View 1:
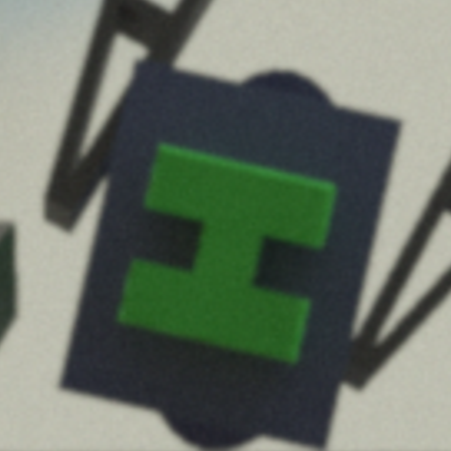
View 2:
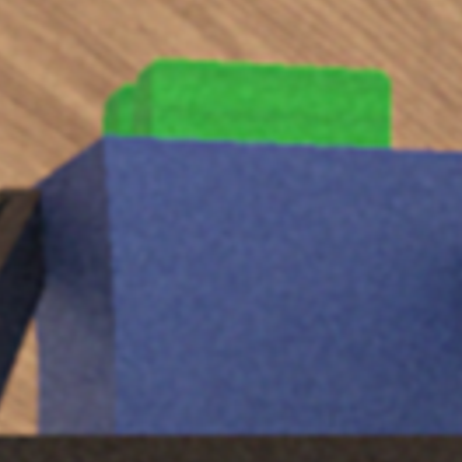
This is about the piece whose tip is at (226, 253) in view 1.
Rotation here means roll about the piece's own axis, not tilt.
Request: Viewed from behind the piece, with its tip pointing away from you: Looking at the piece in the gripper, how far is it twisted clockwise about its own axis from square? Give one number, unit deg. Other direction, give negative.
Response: 15.4
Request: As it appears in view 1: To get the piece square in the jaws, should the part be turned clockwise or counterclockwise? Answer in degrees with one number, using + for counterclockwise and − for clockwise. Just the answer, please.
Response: -15.4
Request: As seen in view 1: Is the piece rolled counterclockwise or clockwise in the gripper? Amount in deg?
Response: counterclockwise, 15.4 degrees
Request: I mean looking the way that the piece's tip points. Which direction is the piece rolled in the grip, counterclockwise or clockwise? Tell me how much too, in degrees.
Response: clockwise, 15.4 degrees
